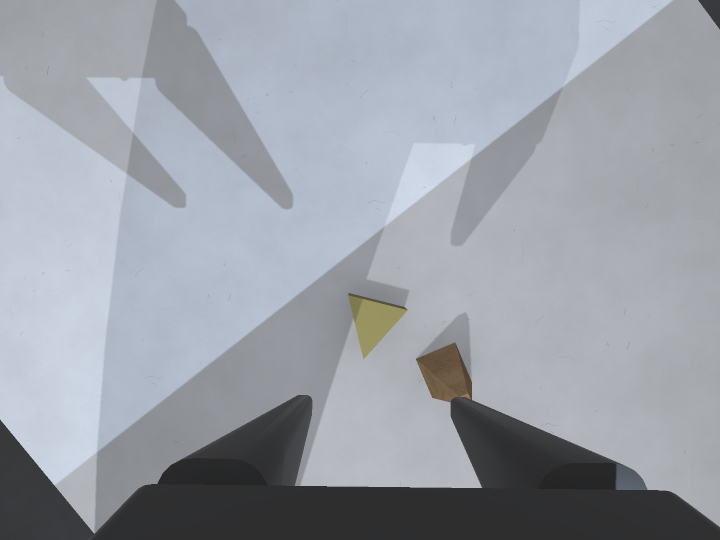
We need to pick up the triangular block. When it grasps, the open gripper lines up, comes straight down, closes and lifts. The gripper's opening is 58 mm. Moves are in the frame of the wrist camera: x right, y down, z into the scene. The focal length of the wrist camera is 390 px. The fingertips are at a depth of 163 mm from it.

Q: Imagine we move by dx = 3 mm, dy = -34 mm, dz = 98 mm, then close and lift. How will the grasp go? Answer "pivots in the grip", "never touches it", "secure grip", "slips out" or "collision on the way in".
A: secure grip

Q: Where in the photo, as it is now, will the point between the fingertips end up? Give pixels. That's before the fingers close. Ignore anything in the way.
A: (378, 304)

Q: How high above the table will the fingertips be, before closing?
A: 5 mm

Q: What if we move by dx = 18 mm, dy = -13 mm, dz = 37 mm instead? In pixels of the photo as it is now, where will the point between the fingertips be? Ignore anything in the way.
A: (411, 356)

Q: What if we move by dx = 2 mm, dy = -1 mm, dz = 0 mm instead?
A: (385, 404)
